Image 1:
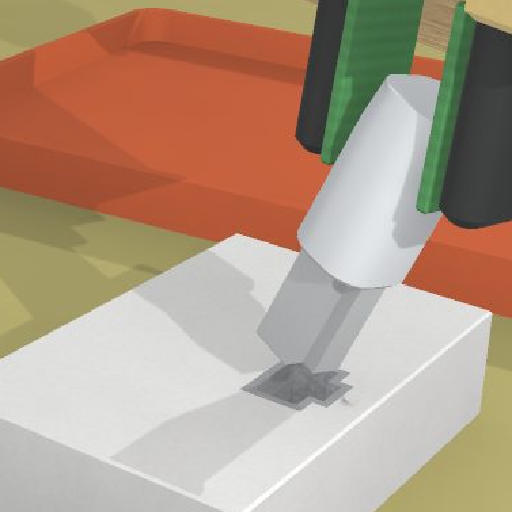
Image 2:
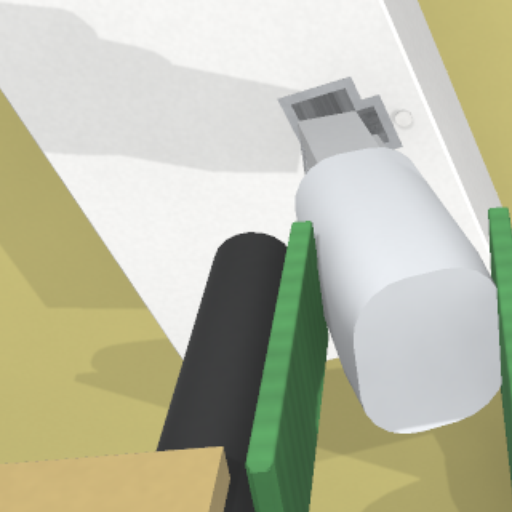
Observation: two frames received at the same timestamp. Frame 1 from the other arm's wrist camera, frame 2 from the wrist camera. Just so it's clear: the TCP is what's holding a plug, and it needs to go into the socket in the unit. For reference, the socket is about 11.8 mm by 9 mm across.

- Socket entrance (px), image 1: x=296, y=381
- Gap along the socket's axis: 5.4 mm

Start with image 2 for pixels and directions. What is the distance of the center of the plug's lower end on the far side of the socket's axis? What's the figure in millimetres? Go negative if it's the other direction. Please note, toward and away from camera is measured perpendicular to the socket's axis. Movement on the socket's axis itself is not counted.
0.1

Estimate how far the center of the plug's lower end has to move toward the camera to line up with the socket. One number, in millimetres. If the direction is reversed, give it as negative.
0.1
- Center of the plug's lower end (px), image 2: x=332, y=162
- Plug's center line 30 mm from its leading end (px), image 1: x=401, y=167
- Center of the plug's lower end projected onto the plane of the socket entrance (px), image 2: x=338, y=137
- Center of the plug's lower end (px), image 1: x=299, y=345
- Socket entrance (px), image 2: x=337, y=136
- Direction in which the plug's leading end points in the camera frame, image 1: [-0.40, 0.84, 0.37]

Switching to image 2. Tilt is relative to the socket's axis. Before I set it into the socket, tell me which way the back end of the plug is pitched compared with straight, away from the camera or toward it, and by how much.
Toward the camera by 16°
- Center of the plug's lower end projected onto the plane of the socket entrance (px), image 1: x=295, y=381

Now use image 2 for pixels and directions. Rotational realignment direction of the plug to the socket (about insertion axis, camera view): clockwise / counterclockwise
counterclockwise

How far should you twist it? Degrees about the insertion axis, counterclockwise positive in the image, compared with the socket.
+17
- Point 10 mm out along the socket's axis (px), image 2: x=326, y=185
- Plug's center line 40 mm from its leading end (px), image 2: x=431, y=350
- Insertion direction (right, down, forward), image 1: [-0.06, 0.97, 0.25]
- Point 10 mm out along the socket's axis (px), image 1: x=302, y=313

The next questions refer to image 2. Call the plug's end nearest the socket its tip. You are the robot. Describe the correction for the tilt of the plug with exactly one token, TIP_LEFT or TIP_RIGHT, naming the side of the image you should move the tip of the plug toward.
TIP_RIGHT

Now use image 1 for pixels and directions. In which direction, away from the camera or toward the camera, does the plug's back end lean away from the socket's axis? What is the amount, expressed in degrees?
Toward, 7 degrees

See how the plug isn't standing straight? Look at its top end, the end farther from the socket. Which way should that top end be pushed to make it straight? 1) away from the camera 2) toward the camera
1
